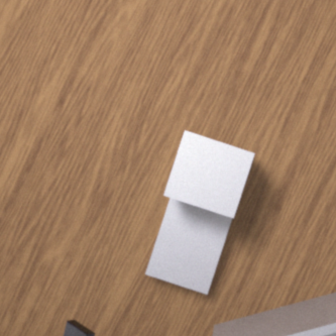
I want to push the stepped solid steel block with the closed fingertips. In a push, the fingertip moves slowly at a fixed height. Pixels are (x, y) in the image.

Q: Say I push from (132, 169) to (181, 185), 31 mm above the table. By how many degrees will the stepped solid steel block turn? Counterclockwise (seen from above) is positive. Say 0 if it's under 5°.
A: 0
